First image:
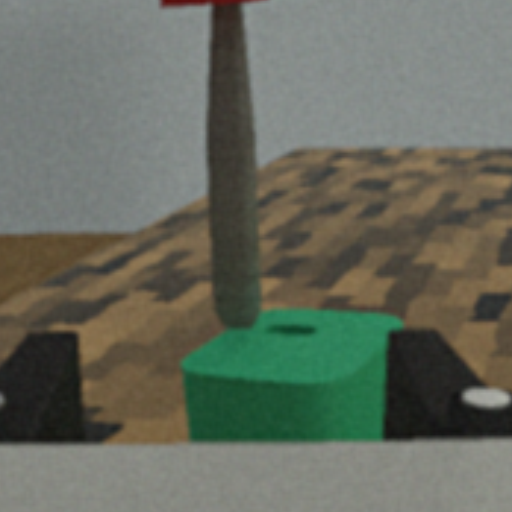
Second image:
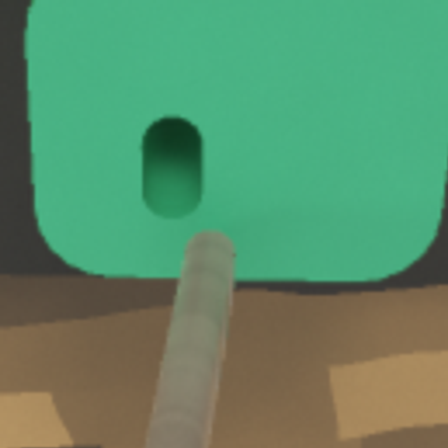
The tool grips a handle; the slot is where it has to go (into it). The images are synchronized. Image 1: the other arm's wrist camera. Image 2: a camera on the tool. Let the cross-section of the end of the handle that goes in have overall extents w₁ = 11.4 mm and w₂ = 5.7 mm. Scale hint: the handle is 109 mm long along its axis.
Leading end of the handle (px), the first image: [238, 327]
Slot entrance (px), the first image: [290, 329]
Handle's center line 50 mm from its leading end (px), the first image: [229, 98]
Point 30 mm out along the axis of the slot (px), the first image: [281, 195]
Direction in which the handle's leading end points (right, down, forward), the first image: [0.02, 0.97, 0.25]
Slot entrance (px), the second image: [172, 168]
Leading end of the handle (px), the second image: [212, 256]
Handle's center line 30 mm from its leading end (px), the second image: [184, 411]
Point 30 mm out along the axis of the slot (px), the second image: [160, 318]
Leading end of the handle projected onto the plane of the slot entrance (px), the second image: [213, 249]
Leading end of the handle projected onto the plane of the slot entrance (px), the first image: [239, 333]

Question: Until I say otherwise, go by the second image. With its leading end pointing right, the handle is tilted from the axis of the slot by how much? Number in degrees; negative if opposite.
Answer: 4

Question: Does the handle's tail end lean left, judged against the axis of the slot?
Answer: Yes

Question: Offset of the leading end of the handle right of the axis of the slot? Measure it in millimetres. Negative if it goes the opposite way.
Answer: 5

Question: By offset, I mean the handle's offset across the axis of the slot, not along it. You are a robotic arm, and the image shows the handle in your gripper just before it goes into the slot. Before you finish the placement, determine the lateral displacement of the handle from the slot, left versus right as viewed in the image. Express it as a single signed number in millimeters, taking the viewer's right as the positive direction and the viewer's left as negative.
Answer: +5 mm

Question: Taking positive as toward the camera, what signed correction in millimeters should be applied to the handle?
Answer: +10 mm

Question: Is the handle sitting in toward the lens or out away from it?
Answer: out
